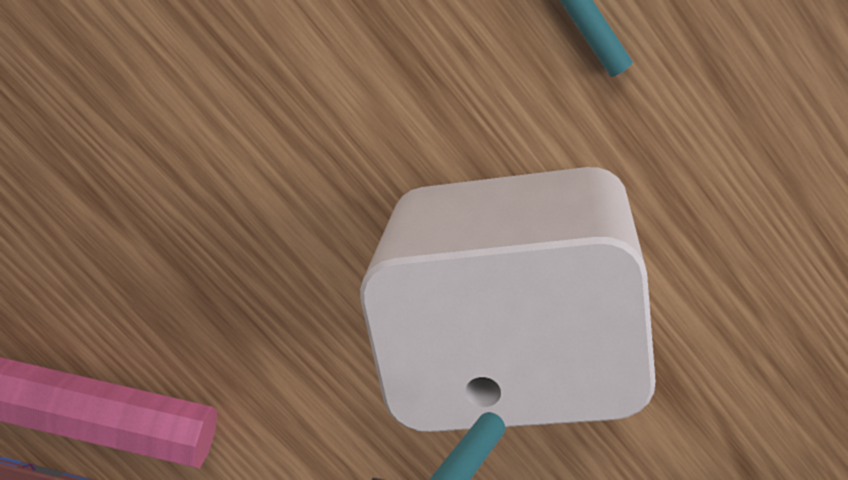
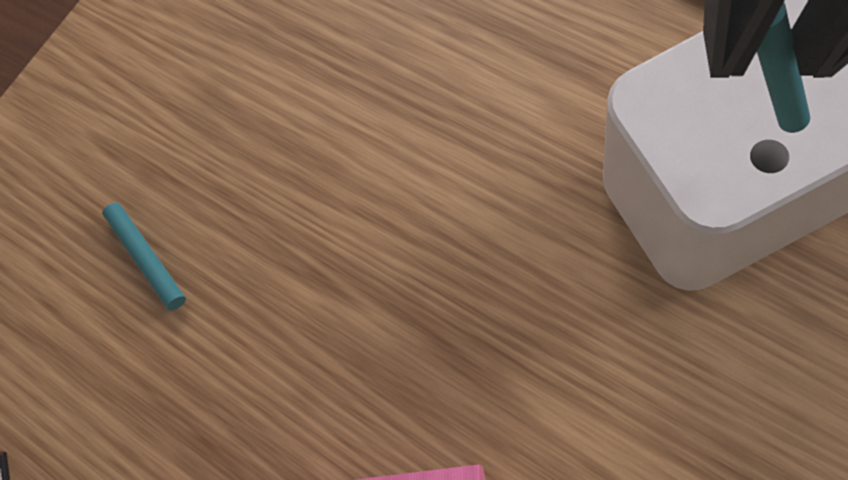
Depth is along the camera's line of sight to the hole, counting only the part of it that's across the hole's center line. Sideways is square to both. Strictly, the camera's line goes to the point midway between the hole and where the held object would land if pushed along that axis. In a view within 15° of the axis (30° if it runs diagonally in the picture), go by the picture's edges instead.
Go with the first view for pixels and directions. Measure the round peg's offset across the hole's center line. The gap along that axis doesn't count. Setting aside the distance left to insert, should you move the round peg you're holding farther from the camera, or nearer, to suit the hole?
Farther
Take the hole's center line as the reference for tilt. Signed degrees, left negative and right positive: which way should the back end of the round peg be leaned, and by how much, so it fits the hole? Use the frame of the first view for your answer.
+18°
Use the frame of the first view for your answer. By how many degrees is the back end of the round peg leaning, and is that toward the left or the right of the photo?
18°, toward the left.
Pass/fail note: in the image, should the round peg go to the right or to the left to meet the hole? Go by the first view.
To the left
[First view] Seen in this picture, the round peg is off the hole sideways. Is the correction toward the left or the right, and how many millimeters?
Toward the left, 2.3 mm
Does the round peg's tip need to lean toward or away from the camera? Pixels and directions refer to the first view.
It needs to lean toward the camera.
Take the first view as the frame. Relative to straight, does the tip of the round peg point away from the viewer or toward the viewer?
away
